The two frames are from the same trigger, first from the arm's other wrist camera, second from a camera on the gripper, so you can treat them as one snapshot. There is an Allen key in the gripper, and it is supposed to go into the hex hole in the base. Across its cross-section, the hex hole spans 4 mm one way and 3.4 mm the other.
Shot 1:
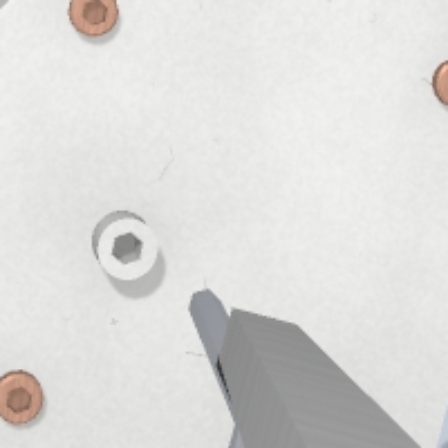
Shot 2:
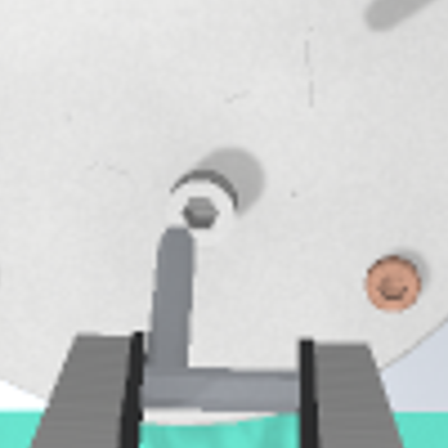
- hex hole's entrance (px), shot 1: (127, 249)
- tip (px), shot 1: (204, 304)
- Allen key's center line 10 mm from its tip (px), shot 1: (218, 335)
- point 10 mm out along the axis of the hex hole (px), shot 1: (143, 269)
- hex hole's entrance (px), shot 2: (200, 214)
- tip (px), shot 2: (177, 240)
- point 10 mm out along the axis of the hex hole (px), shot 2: (192, 242)
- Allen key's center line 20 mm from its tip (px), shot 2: (169, 327)
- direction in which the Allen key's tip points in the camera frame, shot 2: [-0.01, -0.44, 0.90]
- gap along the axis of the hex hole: 0.0226 m
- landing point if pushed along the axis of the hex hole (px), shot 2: (197, 176)
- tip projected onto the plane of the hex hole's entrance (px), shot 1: (160, 254)
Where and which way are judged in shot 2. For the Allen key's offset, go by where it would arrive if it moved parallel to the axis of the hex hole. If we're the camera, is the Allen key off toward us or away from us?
toward us
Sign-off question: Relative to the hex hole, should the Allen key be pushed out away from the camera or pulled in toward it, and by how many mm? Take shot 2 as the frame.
Out away from the camera, 3.9 mm
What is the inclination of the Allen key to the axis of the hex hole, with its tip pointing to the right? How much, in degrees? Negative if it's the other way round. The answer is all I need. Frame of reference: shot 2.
-5
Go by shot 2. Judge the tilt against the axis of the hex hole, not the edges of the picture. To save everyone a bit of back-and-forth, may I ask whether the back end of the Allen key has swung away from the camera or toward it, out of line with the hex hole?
Away
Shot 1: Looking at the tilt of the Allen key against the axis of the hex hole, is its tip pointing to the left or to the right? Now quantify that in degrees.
right, 5°
